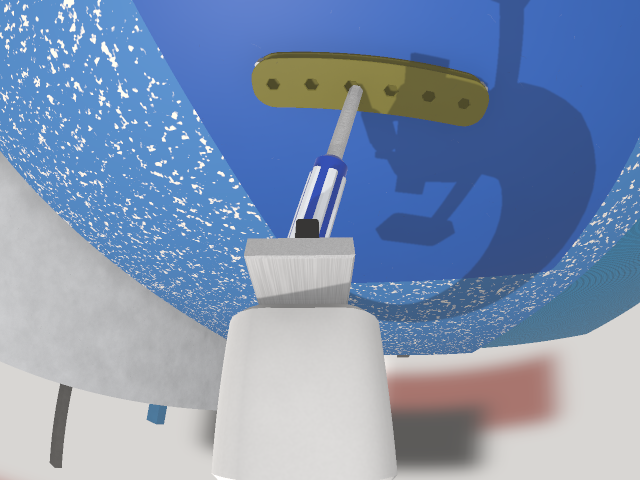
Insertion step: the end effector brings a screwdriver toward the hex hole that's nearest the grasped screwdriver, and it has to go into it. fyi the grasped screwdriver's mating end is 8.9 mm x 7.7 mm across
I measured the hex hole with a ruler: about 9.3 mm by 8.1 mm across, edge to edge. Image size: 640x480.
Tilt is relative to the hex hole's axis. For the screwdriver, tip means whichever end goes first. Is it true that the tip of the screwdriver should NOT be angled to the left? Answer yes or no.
no
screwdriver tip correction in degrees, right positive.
-11
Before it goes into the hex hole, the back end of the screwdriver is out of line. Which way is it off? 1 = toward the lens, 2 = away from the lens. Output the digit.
2
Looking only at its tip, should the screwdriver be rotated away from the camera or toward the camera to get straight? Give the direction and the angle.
Away from the camera, 17°
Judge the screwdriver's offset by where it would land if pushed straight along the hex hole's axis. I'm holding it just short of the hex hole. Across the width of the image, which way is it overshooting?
To the right.
